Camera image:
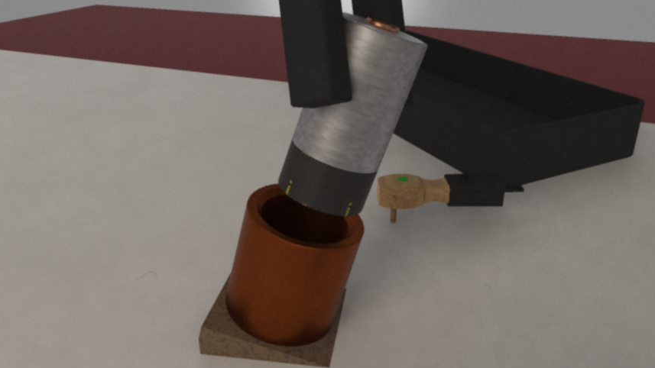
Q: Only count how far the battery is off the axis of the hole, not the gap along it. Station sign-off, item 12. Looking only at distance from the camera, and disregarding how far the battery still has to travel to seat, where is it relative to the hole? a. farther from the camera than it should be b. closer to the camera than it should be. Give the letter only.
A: b
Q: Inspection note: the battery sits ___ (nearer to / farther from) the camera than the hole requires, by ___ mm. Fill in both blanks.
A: Nearer to, 5 mm
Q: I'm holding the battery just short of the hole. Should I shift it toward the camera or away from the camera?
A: I should shift it away from the camera.
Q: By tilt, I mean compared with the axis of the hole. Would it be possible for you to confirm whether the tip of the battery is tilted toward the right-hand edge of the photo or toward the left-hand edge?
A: It is tilted toward the left-hand edge.
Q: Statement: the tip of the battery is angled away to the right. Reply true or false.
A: false
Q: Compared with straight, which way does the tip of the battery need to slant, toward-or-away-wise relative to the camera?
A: Away from the camera
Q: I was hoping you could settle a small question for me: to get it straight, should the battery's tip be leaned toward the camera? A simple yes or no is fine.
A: No
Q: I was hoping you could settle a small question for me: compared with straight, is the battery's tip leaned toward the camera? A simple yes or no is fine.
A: Yes
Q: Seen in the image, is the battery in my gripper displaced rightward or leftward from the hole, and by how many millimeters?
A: Rightward, 2 mm
